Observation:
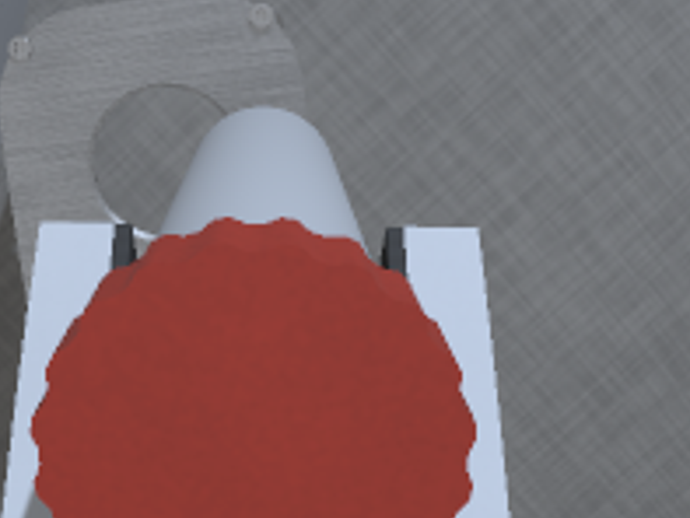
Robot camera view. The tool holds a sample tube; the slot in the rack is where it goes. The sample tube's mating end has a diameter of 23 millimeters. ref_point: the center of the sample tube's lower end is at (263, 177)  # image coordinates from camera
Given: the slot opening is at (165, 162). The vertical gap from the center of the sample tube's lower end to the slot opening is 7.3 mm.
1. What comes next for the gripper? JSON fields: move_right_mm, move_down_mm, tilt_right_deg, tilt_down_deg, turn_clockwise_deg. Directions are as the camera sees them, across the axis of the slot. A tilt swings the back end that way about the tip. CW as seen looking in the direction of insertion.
{"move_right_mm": -16.5, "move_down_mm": -1.7, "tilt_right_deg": -2, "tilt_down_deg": -2, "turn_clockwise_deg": 0}
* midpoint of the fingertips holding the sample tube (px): (258, 272)
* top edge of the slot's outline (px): (164, 87)
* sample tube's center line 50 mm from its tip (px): (260, 248)
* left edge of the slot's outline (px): (91, 163)
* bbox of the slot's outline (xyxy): [91, 87, 240, 236]
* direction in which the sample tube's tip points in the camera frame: [-0.01, -0.23, 0.97]
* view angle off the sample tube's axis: 9°
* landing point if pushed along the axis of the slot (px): (264, 172)
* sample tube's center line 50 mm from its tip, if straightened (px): (247, 230)
